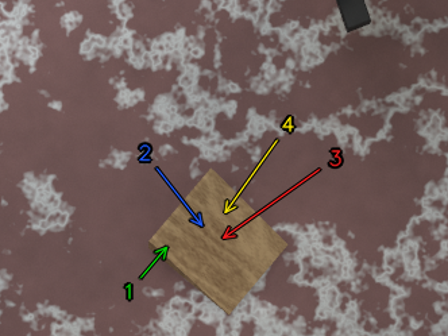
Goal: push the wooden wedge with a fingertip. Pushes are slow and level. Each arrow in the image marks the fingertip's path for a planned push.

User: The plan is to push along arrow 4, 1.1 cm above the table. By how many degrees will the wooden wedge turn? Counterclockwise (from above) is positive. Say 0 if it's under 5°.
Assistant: 0
